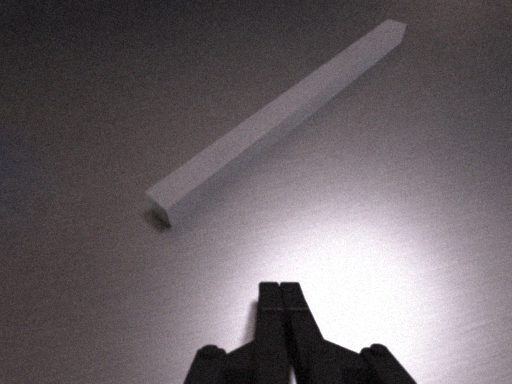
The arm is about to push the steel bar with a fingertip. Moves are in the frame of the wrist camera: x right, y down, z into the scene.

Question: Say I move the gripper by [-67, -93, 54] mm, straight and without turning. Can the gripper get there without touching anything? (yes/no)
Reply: no

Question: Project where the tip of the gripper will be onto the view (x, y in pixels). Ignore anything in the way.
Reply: [155, 107]

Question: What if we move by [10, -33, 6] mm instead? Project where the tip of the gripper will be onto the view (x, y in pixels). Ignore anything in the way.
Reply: [300, 220]
